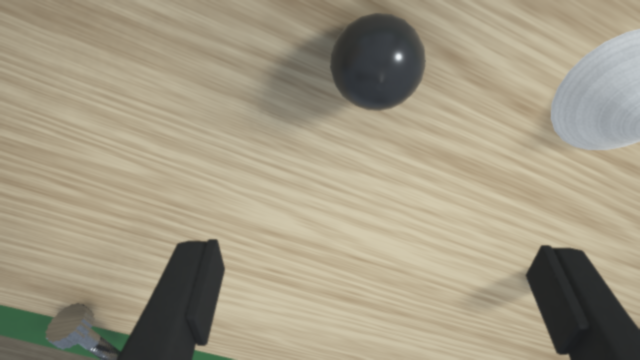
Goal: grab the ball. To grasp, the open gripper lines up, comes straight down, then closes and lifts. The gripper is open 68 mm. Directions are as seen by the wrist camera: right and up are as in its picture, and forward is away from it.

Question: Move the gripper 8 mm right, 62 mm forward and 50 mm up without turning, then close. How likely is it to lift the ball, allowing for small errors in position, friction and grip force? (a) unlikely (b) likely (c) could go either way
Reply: c
